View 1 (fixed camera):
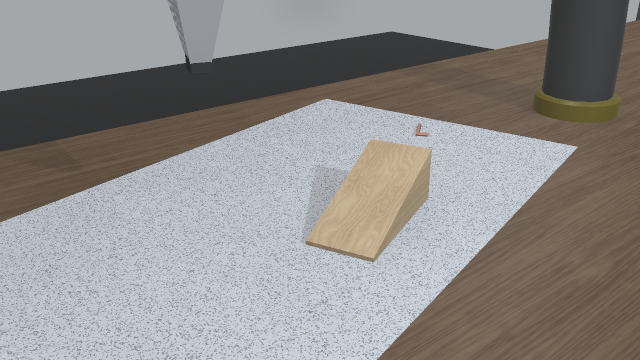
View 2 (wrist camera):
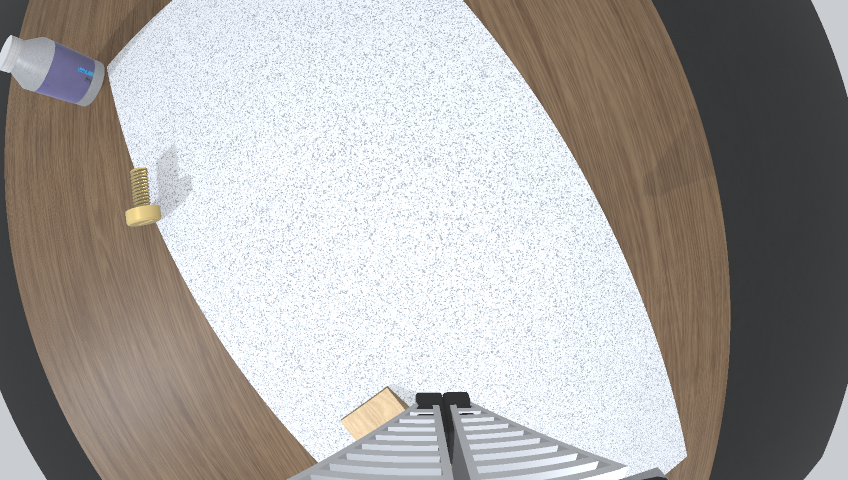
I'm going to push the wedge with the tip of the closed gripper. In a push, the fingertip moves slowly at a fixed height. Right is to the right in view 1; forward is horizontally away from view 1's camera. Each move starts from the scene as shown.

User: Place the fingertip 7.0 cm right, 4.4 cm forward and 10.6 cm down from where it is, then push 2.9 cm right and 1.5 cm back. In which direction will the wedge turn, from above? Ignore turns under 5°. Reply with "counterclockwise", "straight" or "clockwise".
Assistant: counterclockwise

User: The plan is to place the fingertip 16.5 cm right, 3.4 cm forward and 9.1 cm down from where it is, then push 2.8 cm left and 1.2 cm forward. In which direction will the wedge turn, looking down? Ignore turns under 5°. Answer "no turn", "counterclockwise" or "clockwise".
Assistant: counterclockwise

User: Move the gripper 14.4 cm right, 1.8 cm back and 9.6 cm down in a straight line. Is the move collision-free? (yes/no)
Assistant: yes

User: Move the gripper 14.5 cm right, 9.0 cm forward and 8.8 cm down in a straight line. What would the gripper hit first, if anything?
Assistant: The wedge

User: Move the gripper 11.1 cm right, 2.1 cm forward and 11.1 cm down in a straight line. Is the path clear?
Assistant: No
